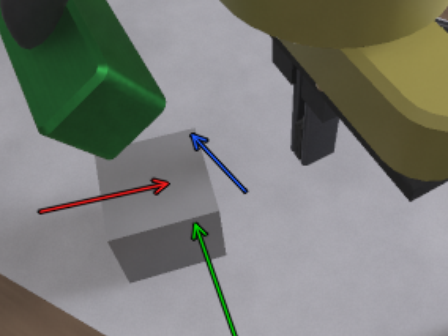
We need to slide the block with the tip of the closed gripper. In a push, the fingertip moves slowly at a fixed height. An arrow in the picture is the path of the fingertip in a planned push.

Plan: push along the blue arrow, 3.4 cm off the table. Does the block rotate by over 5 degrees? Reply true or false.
true
